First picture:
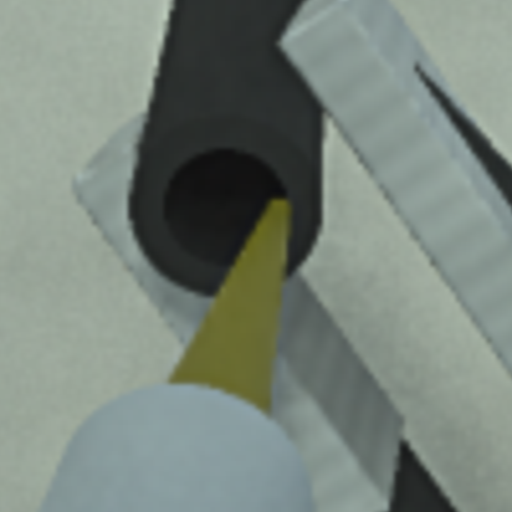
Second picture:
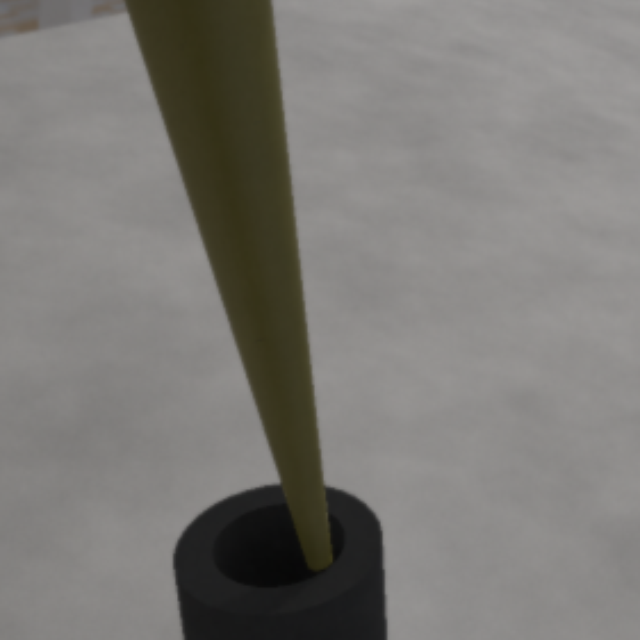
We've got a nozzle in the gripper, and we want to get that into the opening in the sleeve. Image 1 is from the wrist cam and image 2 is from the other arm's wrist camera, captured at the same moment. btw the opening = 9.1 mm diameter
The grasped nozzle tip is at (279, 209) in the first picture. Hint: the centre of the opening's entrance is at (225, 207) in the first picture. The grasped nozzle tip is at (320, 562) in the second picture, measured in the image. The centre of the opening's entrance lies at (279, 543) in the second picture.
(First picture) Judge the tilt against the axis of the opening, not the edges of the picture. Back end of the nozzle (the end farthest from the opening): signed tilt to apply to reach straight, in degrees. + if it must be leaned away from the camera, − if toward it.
-3°
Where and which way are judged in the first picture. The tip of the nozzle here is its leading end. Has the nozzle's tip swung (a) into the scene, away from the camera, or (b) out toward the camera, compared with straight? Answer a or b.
b
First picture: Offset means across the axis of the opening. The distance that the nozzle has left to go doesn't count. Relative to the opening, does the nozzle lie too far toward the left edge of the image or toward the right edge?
It lies too far toward the right edge.
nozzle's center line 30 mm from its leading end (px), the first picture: (217, 400)
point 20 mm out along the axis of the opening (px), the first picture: (213, 313)
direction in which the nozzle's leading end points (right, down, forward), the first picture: [0.12, -0.33, 0.94]
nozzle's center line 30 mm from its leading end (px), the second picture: (228, 131)
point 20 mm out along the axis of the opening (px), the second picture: (255, 279)
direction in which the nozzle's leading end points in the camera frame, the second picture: [0.12, 0.92, 0.37]
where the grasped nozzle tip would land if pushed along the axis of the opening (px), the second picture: (320, 565)
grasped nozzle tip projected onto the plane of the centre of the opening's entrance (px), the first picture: (279, 208)
